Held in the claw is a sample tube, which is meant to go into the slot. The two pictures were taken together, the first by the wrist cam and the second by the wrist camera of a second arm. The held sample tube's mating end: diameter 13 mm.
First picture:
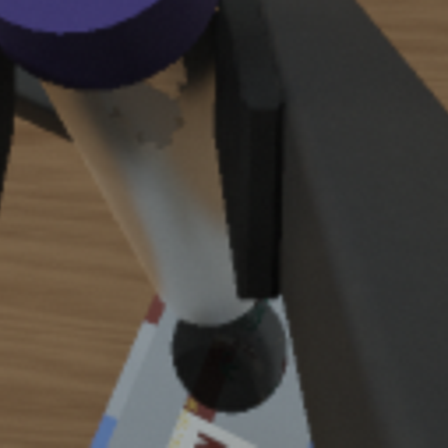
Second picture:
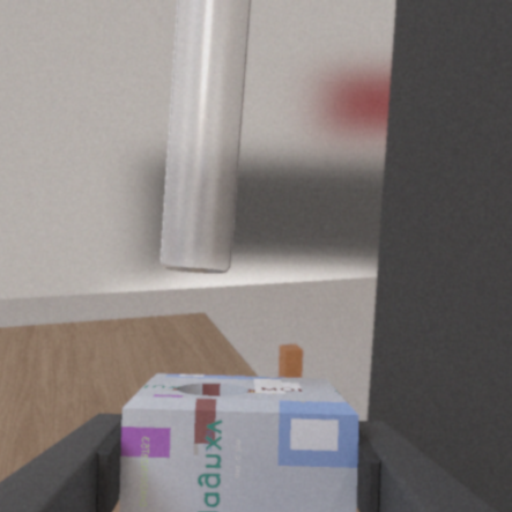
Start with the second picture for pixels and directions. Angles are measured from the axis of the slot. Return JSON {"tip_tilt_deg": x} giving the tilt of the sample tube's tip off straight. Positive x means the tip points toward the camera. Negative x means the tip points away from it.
{"tip_tilt_deg": -7}
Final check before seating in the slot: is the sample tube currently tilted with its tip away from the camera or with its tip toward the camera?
It is tilted with its tip 7° away from the camera.
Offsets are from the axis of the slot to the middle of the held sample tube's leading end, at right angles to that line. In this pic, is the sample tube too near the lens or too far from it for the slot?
Too near
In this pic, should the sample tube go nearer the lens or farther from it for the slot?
Farther
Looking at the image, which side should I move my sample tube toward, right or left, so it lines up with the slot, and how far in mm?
Right, 3.9 mm
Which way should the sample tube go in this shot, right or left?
It should go right.
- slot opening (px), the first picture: x=229, y=349
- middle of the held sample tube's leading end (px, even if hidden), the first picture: x=209, y=263
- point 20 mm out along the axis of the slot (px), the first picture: x=241, y=322
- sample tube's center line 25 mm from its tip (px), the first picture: x=191, y=214
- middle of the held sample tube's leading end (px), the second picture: x=195, y=270
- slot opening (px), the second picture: x=212, y=389
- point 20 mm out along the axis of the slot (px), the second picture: x=215, y=286
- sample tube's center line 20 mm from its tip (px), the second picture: x=203, y=161
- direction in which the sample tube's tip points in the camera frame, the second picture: [-0.08, 0.99, 0.10]
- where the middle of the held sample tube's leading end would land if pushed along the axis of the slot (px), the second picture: x=191, y=394
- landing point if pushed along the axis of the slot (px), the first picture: x=199, y=299
